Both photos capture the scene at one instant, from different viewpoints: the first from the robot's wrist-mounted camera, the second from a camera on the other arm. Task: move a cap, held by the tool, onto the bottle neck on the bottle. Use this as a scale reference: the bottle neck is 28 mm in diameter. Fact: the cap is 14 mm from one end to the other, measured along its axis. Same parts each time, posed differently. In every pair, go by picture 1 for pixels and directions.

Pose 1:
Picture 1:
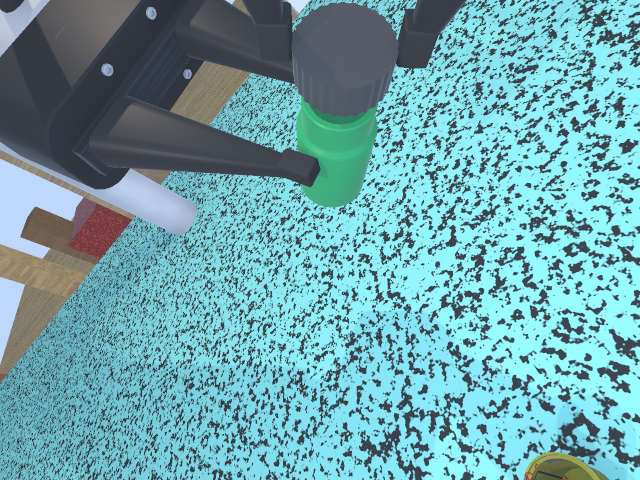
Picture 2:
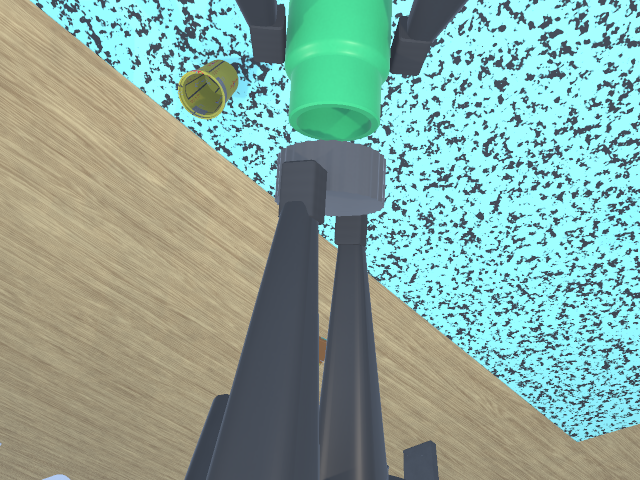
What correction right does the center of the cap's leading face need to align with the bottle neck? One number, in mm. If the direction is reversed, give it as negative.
0.0
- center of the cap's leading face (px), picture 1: (342, 74)
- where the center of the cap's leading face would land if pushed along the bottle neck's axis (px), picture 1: (339, 96)

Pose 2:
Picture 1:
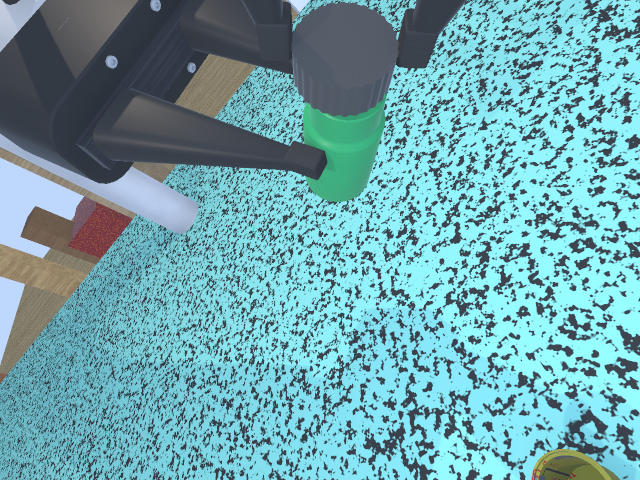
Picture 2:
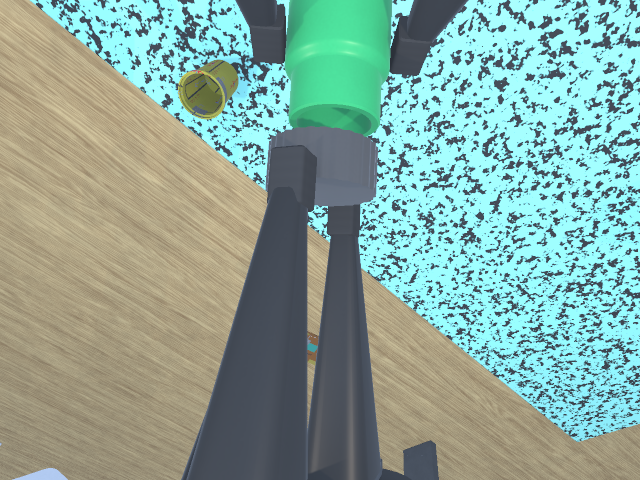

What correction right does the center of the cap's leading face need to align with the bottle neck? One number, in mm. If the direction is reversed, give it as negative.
+2.5
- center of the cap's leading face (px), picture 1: (342, 74)
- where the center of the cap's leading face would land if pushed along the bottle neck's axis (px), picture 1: (340, 91)

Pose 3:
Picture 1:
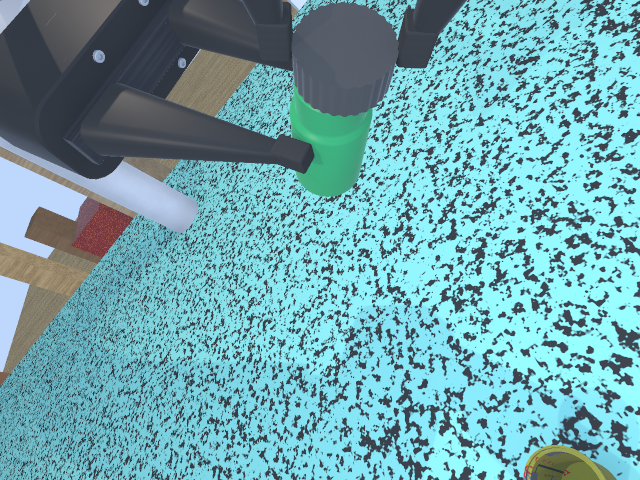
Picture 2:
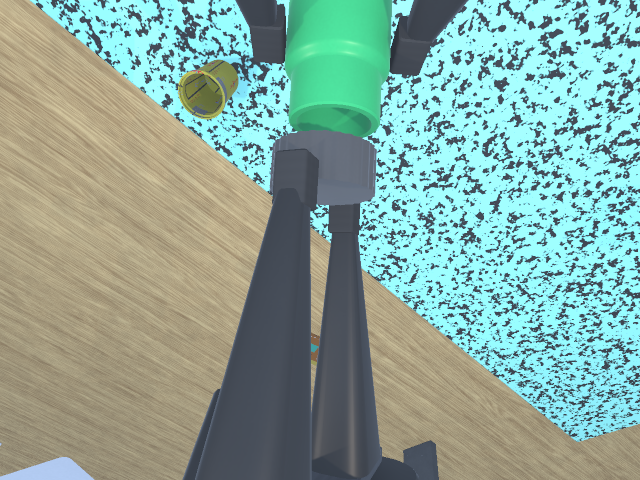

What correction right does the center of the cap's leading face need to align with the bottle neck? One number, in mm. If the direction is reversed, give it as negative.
-3.0
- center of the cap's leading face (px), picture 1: (342, 74)
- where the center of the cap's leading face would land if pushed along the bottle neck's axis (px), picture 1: (340, 88)
